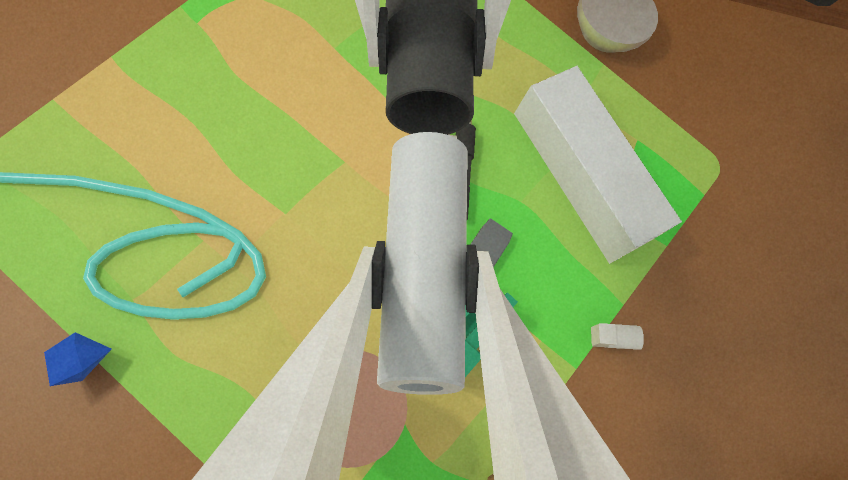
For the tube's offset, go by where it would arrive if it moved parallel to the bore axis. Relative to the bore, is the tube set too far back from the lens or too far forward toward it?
Too far forward toward the lens, 2.0 mm.
